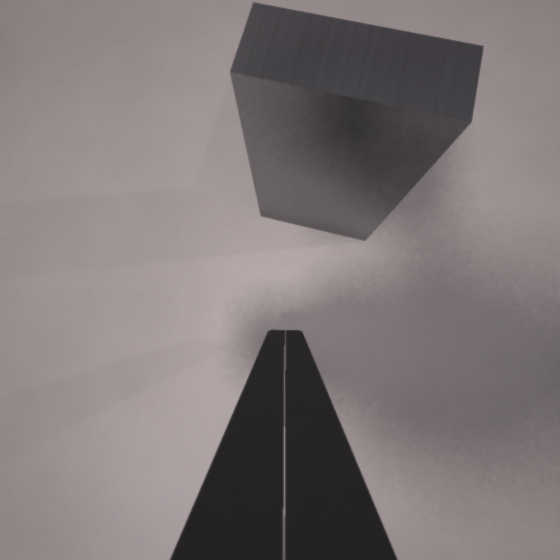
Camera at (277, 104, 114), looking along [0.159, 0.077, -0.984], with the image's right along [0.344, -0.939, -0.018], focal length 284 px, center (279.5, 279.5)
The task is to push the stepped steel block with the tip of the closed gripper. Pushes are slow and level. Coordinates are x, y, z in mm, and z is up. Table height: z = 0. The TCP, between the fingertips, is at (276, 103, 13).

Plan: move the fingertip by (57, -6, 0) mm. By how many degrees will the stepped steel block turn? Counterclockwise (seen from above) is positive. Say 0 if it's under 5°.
15
